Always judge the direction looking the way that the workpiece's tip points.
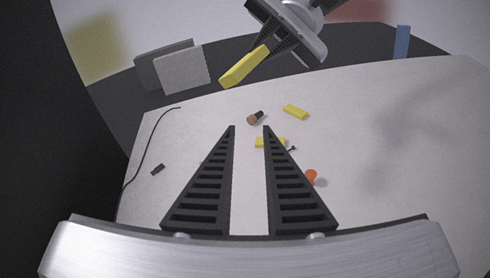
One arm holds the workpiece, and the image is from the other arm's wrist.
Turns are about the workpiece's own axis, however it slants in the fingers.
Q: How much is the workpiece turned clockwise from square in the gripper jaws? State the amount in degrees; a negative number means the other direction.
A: -15
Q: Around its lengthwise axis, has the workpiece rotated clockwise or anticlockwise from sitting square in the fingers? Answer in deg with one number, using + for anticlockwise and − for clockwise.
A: 15
